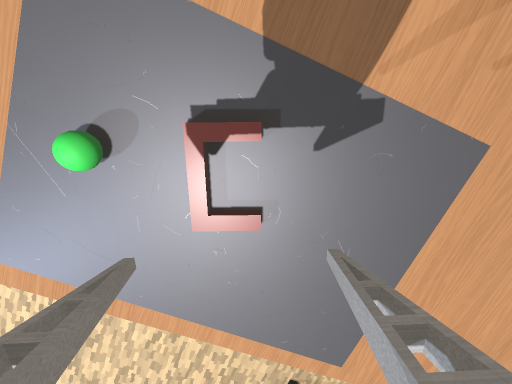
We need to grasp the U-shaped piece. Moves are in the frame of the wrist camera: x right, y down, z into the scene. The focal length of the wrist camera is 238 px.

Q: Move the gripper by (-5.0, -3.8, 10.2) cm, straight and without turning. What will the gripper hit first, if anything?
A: Nothing

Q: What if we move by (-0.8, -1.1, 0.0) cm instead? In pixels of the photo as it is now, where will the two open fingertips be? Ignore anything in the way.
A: (115, 236) and (306, 228)

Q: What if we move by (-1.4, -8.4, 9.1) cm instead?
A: (176, 121) and (275, 118)

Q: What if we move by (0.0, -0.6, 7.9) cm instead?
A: (189, 223) and (295, 218)
